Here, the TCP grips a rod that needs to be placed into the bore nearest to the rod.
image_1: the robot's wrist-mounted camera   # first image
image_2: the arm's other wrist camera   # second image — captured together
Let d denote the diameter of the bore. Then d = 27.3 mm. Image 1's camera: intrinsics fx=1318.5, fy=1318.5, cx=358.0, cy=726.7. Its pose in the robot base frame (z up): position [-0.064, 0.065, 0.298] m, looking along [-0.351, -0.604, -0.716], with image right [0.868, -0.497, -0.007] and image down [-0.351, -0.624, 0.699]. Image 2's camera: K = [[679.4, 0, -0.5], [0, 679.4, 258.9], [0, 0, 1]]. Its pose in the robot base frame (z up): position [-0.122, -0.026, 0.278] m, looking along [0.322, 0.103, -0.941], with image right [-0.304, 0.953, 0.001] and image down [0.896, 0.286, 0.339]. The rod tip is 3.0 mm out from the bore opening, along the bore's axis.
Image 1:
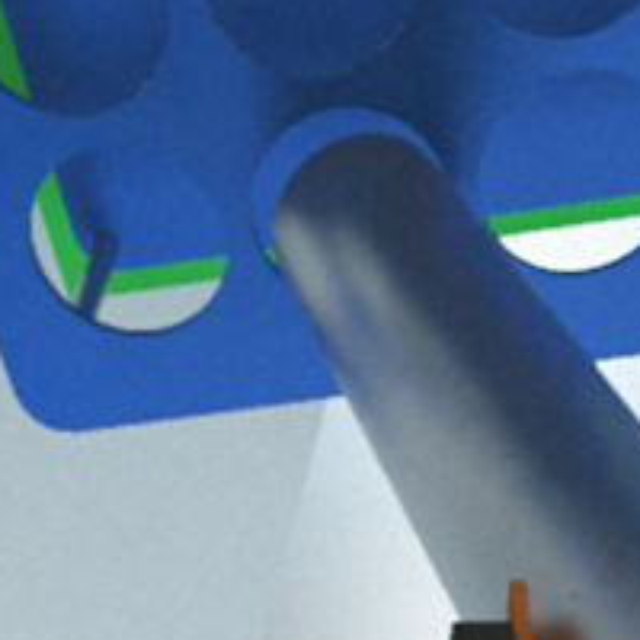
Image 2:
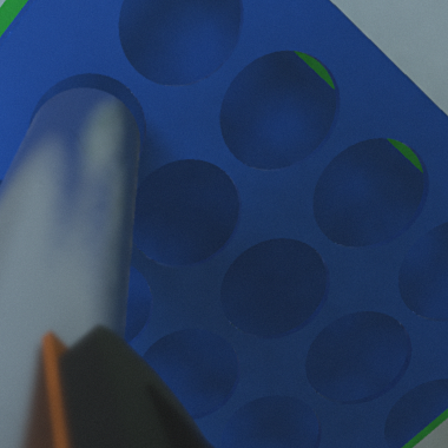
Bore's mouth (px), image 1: (350, 212)
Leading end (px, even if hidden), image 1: (358, 222)
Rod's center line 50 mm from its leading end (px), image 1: (481, 412)
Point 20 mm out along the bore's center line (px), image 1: (348, 279)
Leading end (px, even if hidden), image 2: (84, 139)
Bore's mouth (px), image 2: (87, 134)
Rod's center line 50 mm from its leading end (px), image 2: (54, 244)
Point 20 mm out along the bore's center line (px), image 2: (99, 150)
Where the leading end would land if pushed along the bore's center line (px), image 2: (83, 137)
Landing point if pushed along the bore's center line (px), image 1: (358, 213)
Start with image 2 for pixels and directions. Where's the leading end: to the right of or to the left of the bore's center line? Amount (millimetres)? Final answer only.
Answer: Left, 1.0 mm
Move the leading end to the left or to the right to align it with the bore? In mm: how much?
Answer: Right, 1.0 mm
